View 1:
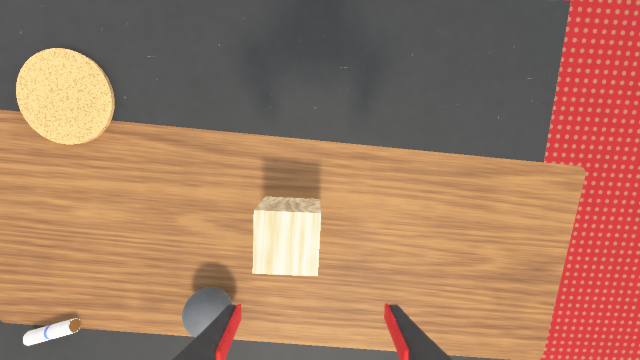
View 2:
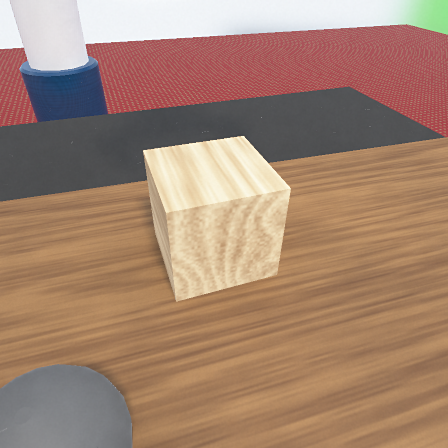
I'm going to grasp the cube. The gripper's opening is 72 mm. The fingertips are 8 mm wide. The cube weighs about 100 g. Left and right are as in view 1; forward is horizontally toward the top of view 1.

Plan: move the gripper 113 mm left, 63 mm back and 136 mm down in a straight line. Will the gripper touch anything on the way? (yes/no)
no
